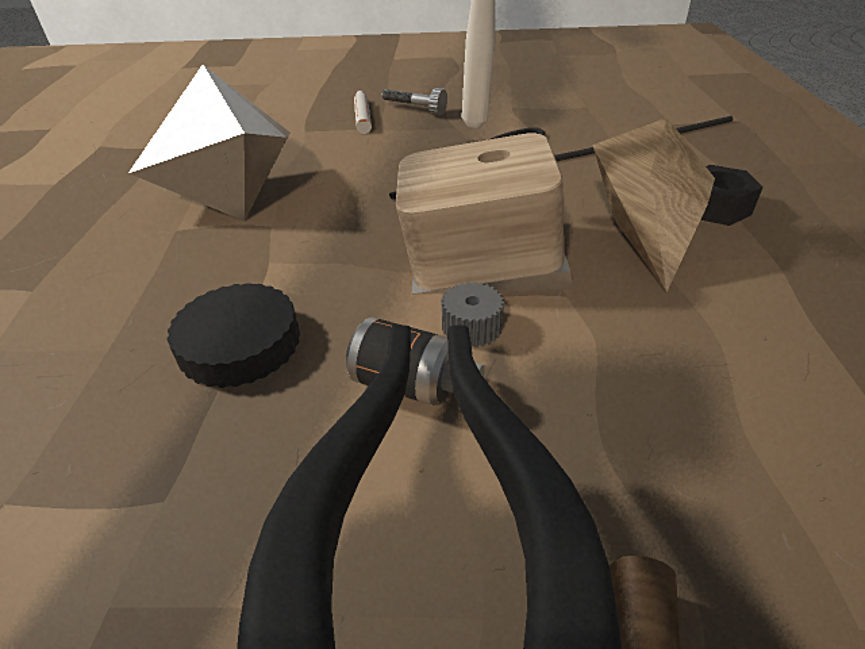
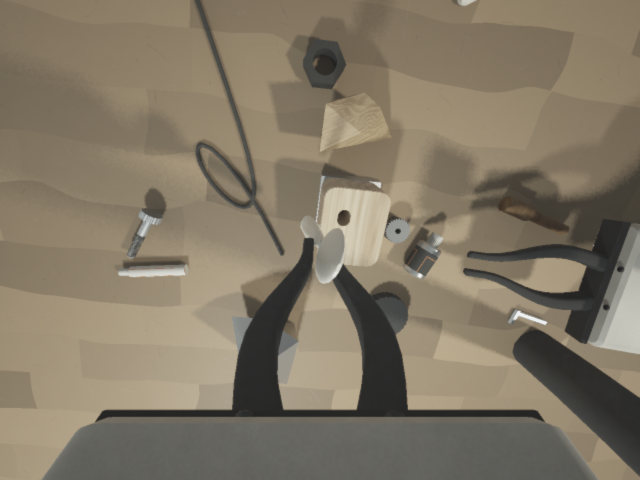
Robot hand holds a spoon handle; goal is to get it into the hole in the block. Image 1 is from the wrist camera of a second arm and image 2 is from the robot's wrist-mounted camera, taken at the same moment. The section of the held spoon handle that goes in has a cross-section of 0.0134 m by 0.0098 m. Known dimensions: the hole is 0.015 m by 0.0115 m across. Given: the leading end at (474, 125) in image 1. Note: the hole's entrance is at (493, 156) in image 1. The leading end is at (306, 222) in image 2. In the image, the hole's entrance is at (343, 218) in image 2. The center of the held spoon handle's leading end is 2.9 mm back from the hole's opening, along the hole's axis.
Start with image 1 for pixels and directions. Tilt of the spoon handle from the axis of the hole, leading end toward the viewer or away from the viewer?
Away
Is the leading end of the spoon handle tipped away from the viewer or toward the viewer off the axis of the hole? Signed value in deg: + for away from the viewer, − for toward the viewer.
4
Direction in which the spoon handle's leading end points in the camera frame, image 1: [-0.01, 0.69, 0.73]
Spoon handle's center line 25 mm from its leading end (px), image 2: (310, 227)
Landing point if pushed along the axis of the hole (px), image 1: (475, 130)
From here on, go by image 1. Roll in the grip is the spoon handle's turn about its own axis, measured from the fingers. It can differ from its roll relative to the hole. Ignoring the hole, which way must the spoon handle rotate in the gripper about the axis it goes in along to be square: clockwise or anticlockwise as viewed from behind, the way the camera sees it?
anticlockwise
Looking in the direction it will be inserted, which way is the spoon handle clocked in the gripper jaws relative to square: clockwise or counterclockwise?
Clockwise
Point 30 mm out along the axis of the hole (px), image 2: (349, 230)
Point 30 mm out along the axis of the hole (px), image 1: (486, 89)
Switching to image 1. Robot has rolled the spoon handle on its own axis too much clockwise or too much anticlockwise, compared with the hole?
clockwise
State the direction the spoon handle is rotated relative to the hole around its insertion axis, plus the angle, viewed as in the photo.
clockwise, 18°
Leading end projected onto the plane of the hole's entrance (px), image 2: (306, 221)
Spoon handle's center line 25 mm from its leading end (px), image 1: (478, 74)
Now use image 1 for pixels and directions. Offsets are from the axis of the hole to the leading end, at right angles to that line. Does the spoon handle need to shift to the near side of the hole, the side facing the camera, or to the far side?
near
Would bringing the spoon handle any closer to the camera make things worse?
No
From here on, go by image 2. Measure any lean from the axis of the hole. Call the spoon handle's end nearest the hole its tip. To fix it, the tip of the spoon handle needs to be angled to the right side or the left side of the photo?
It needs to be angled to the right side.
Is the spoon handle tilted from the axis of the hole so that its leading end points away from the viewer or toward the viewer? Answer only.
Away
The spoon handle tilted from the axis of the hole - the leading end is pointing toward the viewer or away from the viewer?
Away
